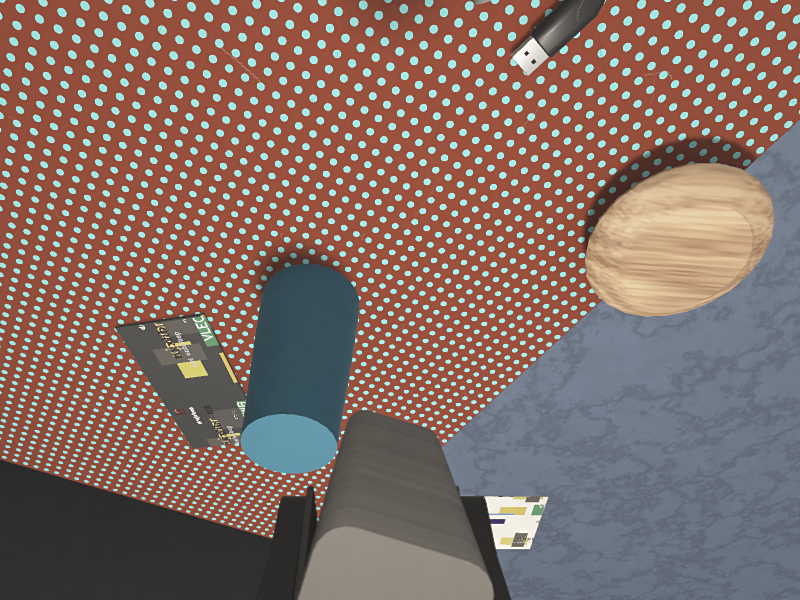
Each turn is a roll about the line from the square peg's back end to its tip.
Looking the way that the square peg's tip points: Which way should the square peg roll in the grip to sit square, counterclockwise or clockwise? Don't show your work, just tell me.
counterclockwise
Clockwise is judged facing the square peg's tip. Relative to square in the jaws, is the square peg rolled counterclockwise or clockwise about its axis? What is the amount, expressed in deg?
counterclockwise, 17°
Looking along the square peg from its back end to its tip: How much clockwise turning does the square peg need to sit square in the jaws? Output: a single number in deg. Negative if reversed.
-17
